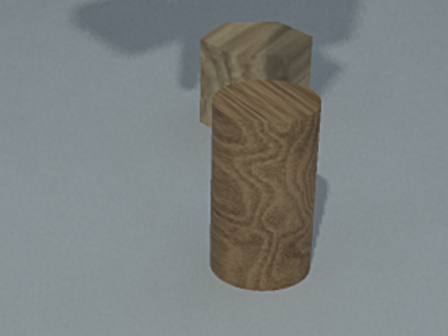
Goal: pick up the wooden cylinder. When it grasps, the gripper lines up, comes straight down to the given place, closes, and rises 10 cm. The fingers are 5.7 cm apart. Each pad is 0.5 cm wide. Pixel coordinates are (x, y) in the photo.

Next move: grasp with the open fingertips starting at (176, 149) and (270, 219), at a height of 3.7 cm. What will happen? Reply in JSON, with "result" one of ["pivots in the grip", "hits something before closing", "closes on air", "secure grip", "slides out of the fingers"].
{"result": "slides out of the fingers"}
